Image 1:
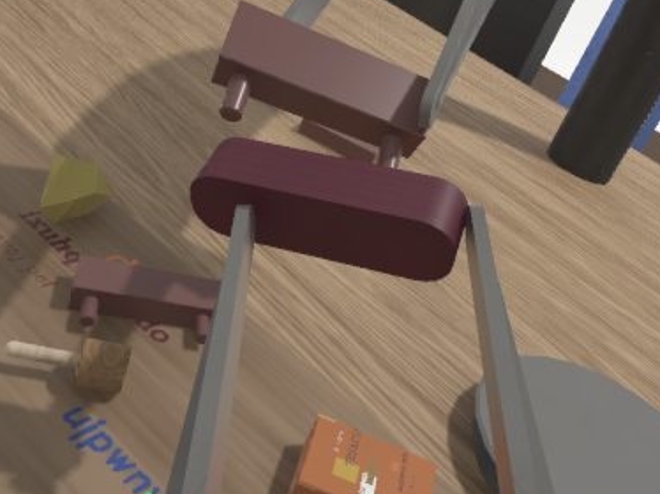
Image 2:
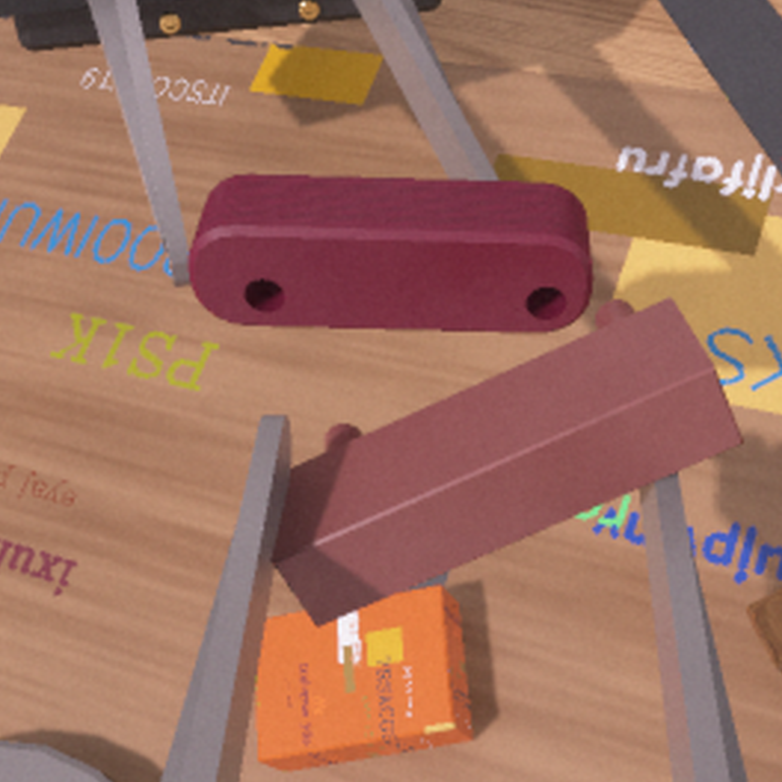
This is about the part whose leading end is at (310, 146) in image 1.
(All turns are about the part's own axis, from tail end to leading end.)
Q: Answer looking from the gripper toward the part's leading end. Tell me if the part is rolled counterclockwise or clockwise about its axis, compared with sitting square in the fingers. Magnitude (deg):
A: counterclockwise, 26°
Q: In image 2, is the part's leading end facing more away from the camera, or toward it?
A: away
